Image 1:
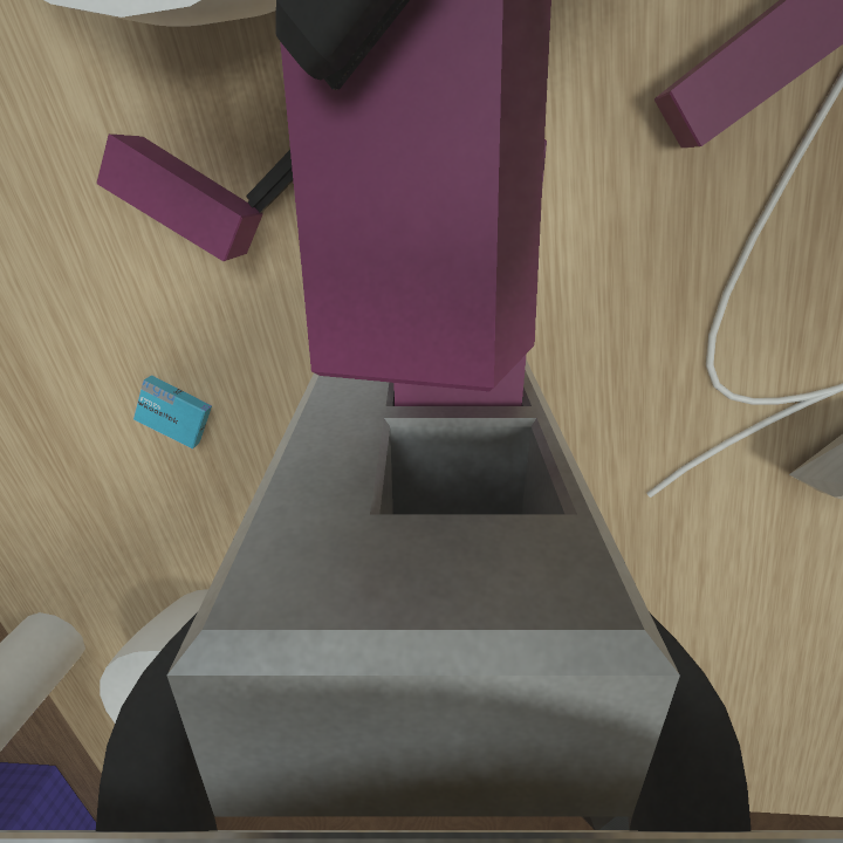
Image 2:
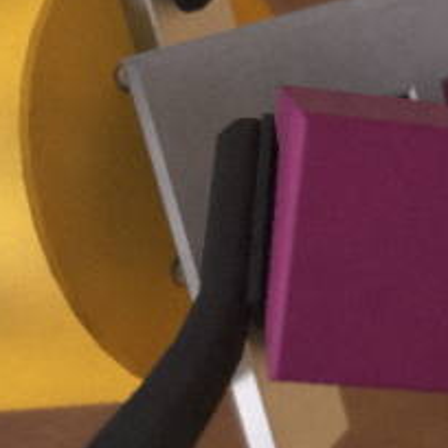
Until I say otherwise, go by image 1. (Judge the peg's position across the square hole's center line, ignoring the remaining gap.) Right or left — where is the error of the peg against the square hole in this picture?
Left

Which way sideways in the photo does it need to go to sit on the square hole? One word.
right

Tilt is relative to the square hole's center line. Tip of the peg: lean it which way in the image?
Left

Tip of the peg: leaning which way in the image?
Right

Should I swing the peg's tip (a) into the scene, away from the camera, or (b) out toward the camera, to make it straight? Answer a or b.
a

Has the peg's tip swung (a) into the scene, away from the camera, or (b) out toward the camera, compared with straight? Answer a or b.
b

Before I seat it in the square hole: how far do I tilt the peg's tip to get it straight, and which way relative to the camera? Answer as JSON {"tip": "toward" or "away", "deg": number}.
{"tip": "away", "deg": 7.9}
